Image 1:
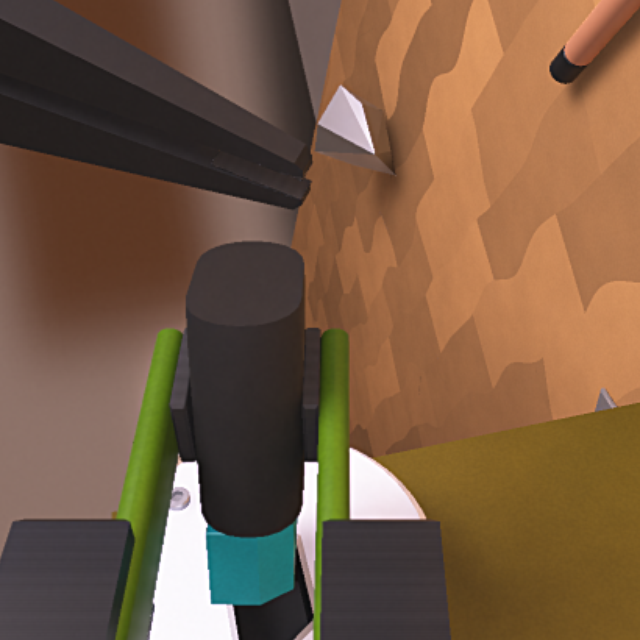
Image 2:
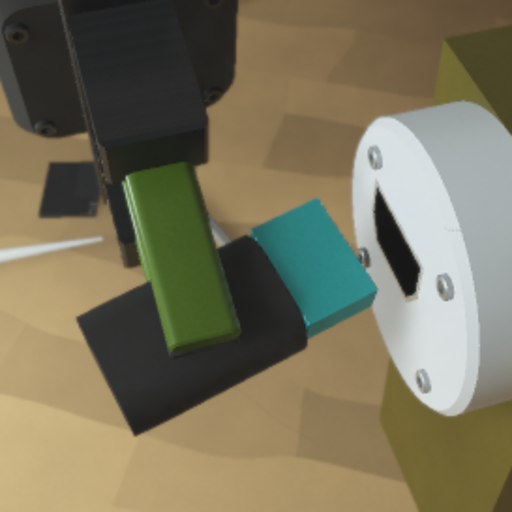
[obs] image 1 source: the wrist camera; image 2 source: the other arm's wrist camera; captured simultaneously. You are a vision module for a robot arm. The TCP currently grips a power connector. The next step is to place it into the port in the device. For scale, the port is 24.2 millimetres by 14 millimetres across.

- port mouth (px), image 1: (268, 585)
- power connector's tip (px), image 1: (257, 552)
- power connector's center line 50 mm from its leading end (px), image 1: (248, 308)
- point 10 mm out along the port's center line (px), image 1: (264, 557)
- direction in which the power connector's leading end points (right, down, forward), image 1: [-0.02, 0.87, 0.49]
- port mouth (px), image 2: (394, 247)
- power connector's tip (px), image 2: (343, 256)
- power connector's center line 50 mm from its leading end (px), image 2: (127, 365)
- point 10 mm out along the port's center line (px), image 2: (350, 257)
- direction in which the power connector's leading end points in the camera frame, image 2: [0.87, -0.43, 0.23]
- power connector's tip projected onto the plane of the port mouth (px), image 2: (395, 244)
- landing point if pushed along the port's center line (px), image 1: (262, 586)

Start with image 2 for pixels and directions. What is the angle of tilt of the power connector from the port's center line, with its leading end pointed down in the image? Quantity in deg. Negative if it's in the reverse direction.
-13

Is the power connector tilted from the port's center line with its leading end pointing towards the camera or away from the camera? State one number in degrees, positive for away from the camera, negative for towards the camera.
4

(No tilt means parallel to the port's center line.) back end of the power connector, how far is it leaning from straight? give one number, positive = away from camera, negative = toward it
-4°

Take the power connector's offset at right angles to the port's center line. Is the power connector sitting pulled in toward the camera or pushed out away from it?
Pulled in toward the camera, 1.0 mm.

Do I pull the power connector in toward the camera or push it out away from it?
Push it out away from the camera, 1.0 mm.

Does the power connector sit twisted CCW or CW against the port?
It sits twisted 14° CW.

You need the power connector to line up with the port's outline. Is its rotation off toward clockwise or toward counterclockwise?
It's off toward clockwise.

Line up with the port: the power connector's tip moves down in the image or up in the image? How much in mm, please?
down, 0.5 mm
